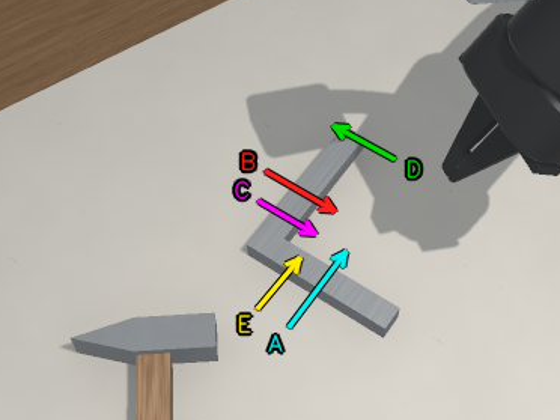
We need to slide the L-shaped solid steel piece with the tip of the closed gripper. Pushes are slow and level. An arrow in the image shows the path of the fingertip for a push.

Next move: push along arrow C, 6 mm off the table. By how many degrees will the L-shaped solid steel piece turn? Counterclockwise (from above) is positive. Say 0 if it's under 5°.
0
